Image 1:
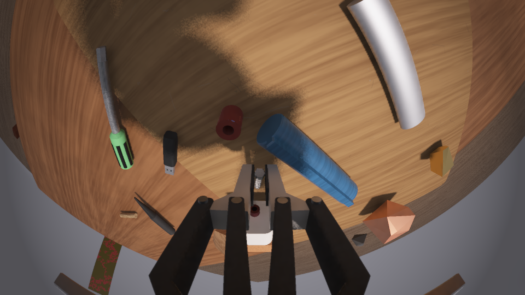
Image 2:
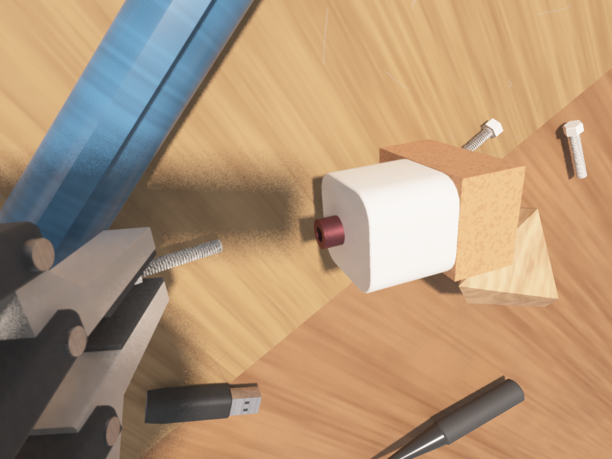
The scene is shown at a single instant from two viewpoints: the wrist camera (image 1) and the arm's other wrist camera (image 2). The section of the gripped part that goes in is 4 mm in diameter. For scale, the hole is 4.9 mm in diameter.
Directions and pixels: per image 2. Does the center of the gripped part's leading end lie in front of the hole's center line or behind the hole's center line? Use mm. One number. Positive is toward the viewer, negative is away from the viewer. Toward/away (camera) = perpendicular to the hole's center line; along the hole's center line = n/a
-0.2

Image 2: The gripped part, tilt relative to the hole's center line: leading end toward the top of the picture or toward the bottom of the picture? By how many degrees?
up, 5°

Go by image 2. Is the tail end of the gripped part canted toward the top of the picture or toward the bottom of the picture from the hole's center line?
down

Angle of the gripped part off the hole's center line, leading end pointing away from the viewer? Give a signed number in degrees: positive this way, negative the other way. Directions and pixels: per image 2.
19

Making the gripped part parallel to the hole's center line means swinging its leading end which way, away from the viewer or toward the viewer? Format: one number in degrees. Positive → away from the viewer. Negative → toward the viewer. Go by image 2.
-19

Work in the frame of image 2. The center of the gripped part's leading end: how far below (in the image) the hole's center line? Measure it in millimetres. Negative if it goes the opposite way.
-3.2

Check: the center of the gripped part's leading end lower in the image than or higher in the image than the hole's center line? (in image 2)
higher
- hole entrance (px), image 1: (254, 208)
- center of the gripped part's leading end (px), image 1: (257, 186)
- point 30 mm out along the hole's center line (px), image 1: (253, 188)
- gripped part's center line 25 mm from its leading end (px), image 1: (259, 174)
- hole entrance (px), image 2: (319, 234)
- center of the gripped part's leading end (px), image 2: (219, 245)
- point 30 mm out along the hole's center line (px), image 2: (221, 256)
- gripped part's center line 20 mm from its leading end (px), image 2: (149, 267)
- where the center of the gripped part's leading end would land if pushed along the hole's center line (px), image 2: (316, 224)
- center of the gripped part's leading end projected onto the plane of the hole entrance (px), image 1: (257, 207)

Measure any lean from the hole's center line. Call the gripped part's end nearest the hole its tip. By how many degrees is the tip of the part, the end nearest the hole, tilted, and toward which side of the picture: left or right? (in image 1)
3° to the left

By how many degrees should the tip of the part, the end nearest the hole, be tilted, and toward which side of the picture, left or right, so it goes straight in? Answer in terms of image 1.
3° to the right
